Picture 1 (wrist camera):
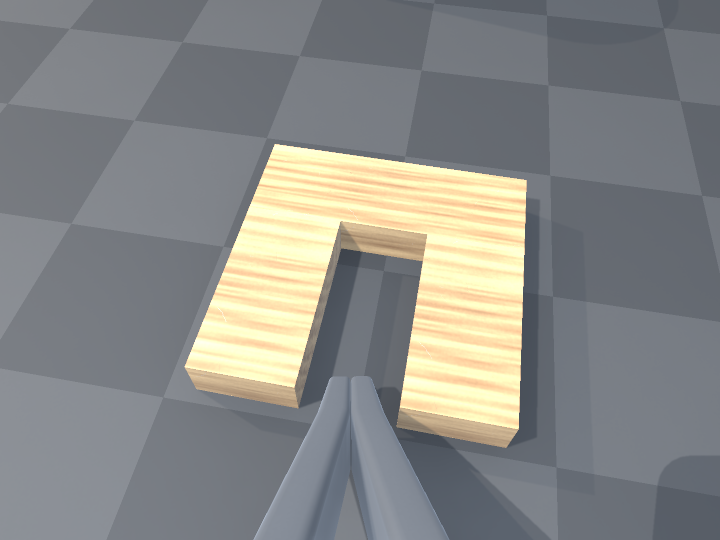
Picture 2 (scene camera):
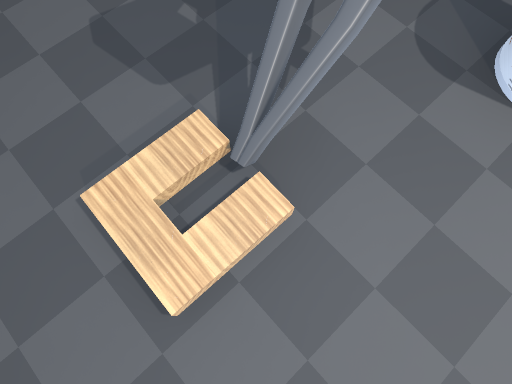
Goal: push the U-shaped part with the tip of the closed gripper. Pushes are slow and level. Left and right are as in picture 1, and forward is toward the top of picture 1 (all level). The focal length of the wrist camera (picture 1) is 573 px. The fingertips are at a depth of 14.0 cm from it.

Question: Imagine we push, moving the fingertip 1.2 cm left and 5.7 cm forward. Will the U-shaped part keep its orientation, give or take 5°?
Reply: No

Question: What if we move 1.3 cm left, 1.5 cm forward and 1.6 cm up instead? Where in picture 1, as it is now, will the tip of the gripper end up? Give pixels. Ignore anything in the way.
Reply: [296, 321]
